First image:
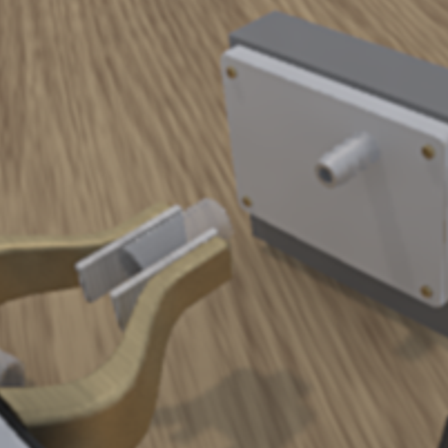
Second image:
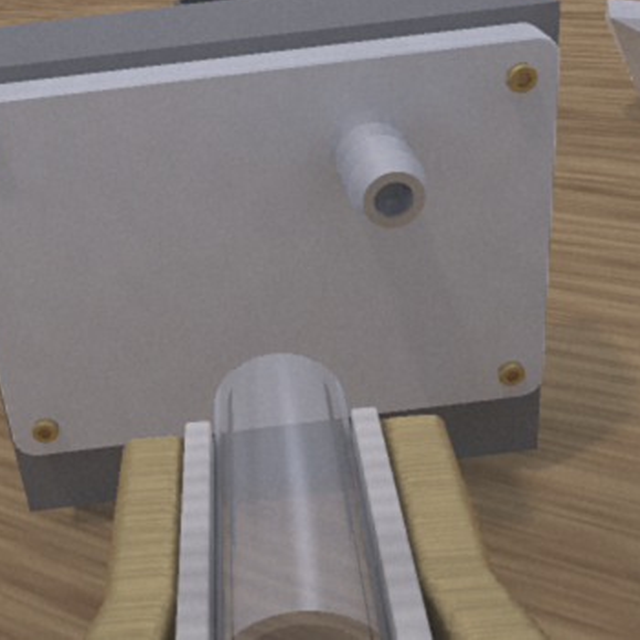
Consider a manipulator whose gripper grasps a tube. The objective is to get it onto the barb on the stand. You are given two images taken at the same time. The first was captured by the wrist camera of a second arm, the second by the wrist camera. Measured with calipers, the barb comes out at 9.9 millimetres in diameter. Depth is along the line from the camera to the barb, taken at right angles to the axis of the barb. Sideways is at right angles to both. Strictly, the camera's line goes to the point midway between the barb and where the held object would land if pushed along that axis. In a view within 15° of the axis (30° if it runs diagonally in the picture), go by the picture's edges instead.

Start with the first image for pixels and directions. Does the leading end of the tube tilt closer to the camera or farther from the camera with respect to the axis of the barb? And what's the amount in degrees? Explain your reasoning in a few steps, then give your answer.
If it were straight, the tube would be seen about 60° from end-on
It's seen about 63° from end-on
Its rear end leans 63 - 60 = 3° farther from the camera, so its leading end points closer to the camera
So: Closer, 3 degrees
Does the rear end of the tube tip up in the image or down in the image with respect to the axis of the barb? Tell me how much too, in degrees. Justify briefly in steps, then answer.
Leading end at (217, 219)
20 mm back along its center line: (158, 255)
If it were straight, that would be at (161, 257)
The difference has a component of 3.1 px up in the image
At about 3.91 px/mm, that's 3.1 / 3.91 = 0.8 mm
Its rear end leans asin(0.8 / 20) = 2° that way, so its leading end points down in the image
So: Up, 2 degrees
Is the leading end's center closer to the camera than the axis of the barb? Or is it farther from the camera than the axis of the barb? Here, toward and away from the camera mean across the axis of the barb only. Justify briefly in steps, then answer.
The first image: leading end at (217, 219), barb at (325, 175)
The second image: leading end at (279, 404), barb at (394, 200)
Let g be the gap along the axis, d the offset away from the first image's camera, and s the offset downward in the first image
s ≈ -7.1 mm
In the first image it looks 30.3 mm out along the axis: 0.8 g + 0.6 d + 0.01 s = 30.3
In the second image it looks -19.1 mm across the axis (right is positive): -0.92 d + 0.39 s = -19.1
Solving: g = 24.7 mm, d = 17.8 mm
So: Farther
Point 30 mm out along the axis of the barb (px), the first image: (246, 232)
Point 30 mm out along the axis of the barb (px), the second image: (472, 352)
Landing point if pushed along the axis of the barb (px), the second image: (255, 271)
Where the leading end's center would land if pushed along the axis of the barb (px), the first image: (279, 176)
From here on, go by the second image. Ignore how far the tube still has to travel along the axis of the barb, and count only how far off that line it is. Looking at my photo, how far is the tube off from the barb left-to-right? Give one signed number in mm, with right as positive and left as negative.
-18.8 mm
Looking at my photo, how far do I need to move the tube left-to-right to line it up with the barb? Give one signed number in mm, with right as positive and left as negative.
+18.8 mm
